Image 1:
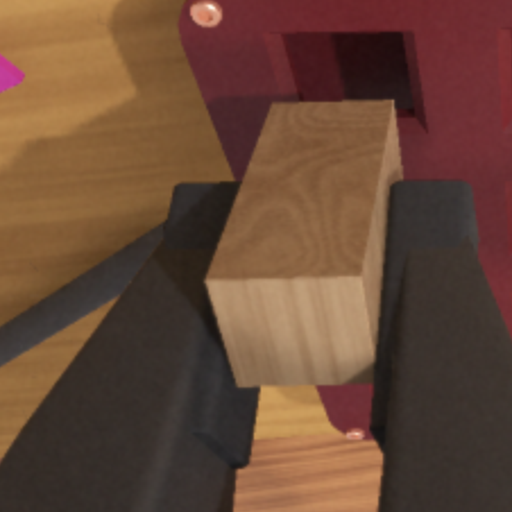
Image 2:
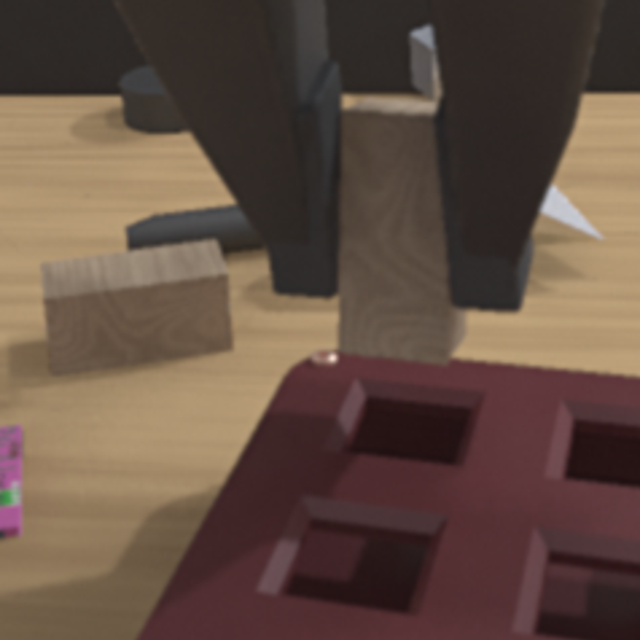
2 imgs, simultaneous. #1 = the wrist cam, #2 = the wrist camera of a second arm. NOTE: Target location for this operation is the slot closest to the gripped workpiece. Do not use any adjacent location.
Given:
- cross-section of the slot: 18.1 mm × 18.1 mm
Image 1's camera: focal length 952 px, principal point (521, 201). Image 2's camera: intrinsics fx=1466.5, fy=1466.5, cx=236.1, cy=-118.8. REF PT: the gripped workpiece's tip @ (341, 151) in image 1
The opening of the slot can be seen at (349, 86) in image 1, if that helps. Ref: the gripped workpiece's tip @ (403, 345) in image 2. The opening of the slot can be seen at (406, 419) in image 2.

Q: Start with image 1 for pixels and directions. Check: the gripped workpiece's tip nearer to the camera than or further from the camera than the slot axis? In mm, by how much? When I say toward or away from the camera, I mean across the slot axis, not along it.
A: further, 0.3 mm
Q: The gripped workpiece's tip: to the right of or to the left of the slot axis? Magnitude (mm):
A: right, 0.3 mm
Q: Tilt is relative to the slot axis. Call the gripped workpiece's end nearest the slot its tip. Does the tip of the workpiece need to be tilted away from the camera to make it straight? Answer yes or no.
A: no
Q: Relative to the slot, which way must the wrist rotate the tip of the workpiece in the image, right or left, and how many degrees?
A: Left, 3 degrees
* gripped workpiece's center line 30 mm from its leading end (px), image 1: (307, 289)
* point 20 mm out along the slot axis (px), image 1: (334, 185)
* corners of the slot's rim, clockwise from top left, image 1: (278, 43), (401, 40), (414, 126), (303, 128)
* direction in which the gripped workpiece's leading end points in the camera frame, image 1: [-0.01, -0.60, 0.80]
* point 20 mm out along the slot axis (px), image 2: (400, 304)
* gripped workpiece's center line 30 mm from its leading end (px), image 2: (406, 155)
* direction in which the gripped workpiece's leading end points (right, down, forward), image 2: [-0.02, 1.00, -0.04]
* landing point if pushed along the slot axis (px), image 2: (407, 421)
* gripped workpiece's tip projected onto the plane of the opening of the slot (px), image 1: (351, 88)
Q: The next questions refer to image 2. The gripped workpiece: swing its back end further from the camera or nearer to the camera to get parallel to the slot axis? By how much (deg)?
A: nearer, 13°
